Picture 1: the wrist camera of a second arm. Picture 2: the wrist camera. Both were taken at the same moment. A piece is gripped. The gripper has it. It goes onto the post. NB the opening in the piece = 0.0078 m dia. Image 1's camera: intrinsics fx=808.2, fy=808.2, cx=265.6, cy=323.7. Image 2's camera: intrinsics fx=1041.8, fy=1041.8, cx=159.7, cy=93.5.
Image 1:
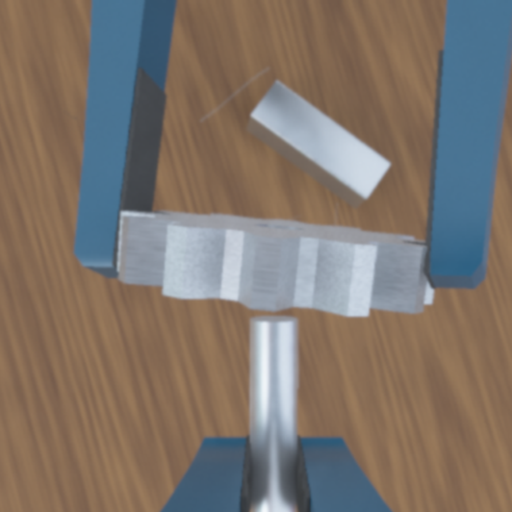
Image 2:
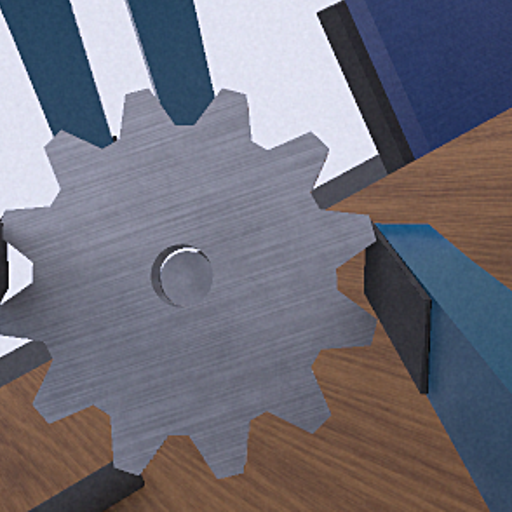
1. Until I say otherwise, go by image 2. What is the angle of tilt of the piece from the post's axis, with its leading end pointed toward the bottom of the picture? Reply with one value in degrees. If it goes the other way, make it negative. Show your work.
Leading end at [188, 277]
10 mm back along its center line: [181, 275]
If it were straight, that would be at [189, 275]
The difference has a component of 0.3 px toward the top of the picture
At about 8.21 px/mm, that's 0.3 / 8.21 = 0.0 mm
Its rear end leans asin(0.0 / 10) = 0° that way
Answer: 0
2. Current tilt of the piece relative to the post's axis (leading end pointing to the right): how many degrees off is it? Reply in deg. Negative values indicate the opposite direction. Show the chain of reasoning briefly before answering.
Leading end at [188, 277]
10 mm back along its center line: [181, 275]
If it were straight, that would be at [189, 275]
The difference has a component of 8.3 px to the left
At about 8.09 px/mm, that's 8.3 / 8.09 = 1.0 mm
Its rear end leans asin(1.0 / 10) = 6° that way, so its leading end points to the right
Answer: +6
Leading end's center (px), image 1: [273, 286]
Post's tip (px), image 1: [273, 319]
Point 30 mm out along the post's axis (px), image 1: [274, 122]
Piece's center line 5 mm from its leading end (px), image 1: [276, 254]
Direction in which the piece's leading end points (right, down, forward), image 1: [-0.10, 0.98, 0.18]
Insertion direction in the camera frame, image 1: [0.00, 0.99, 0.14]
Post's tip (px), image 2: [187, 278]
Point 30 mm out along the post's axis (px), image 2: [190, 272]
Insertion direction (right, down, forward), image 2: [0.02, 0.19, 0.98]
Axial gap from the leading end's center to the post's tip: 5.2 mm
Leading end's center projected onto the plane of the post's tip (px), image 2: [188, 278]
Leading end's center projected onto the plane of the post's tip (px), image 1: [273, 319]
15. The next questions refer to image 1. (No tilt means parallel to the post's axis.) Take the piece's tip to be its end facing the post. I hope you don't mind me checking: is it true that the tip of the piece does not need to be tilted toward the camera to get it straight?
No
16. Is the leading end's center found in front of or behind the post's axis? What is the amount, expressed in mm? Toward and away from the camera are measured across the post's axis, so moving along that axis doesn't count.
0.0 mm
